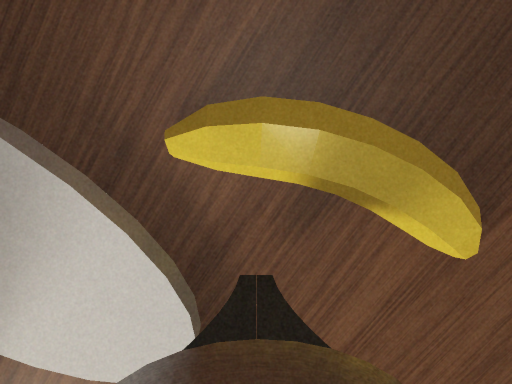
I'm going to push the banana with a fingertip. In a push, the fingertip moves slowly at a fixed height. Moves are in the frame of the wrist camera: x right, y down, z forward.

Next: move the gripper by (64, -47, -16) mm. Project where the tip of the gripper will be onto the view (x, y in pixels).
(440, 160)

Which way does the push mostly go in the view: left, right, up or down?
right

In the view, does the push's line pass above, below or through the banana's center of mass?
Below it

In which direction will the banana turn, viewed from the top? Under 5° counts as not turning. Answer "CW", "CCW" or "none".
CCW
